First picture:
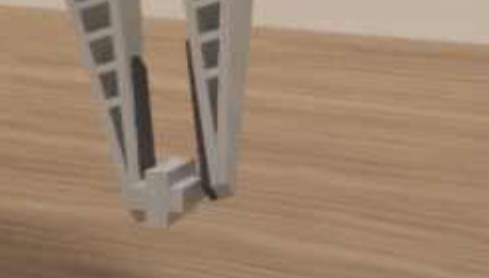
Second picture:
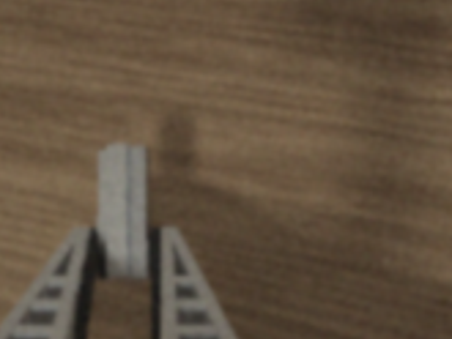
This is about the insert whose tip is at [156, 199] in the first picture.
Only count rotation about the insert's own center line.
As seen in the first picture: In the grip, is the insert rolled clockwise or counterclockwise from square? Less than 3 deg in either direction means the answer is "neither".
clockwise
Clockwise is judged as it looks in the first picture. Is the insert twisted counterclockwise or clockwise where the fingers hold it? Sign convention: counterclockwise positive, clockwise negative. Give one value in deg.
-17.1
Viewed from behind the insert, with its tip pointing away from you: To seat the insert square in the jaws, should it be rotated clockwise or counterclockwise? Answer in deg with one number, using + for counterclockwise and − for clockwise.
-17.1
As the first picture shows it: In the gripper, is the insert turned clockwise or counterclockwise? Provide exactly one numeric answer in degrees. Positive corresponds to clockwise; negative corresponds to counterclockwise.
17.1
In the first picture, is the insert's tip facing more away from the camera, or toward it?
toward
